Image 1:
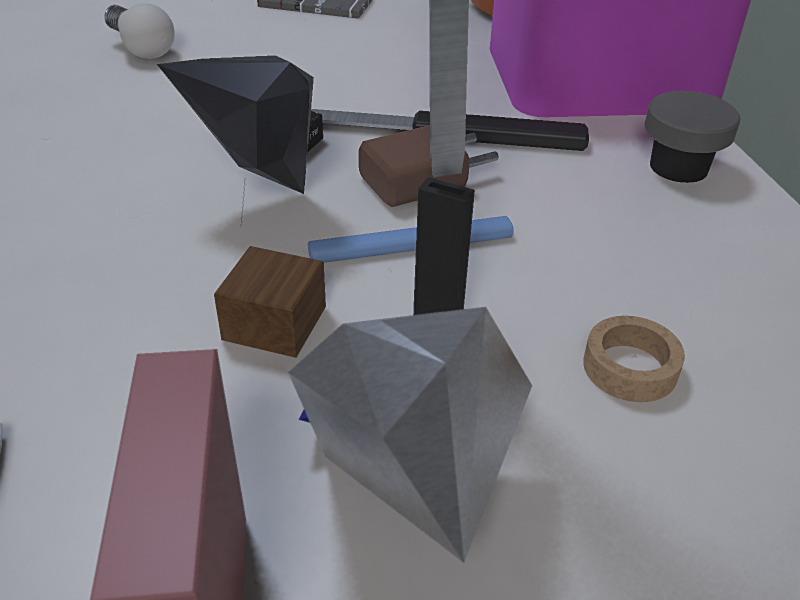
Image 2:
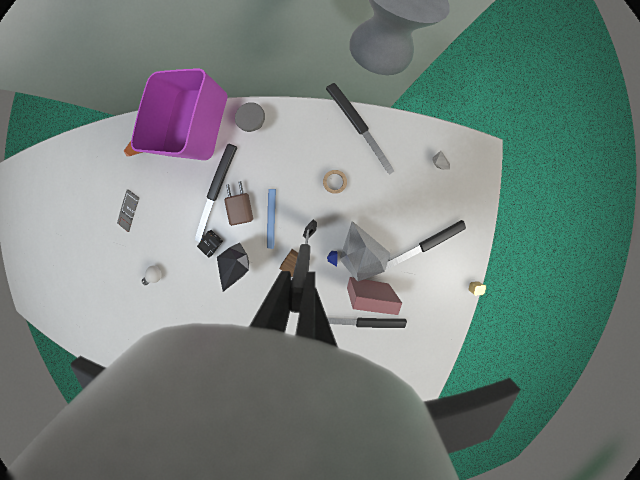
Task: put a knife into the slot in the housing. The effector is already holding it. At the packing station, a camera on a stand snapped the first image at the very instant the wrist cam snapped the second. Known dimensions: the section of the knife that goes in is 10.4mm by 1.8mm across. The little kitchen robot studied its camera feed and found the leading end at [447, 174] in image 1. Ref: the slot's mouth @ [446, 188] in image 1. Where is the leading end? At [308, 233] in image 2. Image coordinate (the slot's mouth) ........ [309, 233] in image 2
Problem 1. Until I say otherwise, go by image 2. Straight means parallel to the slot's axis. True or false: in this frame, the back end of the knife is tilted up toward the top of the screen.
False
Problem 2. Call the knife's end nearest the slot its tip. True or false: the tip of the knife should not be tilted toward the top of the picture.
True
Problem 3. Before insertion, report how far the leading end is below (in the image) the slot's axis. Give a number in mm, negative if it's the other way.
-0.5
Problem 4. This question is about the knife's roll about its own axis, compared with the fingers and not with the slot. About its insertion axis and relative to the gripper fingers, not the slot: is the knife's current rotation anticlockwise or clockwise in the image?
clockwise
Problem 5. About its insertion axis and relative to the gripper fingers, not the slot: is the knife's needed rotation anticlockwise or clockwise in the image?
anticlockwise
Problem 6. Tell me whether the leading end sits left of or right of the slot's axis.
left
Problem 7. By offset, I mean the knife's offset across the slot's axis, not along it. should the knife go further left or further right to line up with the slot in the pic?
further right
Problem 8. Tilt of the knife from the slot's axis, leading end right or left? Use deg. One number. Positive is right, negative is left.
0
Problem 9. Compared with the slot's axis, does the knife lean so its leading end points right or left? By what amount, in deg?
0 degrees
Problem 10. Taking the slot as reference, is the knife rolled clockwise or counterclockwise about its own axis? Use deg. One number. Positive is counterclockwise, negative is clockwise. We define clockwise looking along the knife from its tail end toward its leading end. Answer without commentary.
+38
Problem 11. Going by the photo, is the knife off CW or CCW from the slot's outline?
It's off 38° CCW.
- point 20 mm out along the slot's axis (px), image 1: [450, 130]
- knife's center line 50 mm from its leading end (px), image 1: [448, 15]
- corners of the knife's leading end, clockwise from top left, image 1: [432, 175], [460, 171], [461, 173], [433, 177]
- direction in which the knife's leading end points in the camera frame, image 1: [0.03, 0.75, 0.66]
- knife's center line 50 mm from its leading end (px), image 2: [305, 245]
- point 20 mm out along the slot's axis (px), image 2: [308, 236]
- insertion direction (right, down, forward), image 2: [0.00, -0.21, 0.98]
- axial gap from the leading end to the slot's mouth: 4.0 mm
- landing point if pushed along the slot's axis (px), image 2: [308, 232]
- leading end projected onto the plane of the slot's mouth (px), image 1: [446, 185]
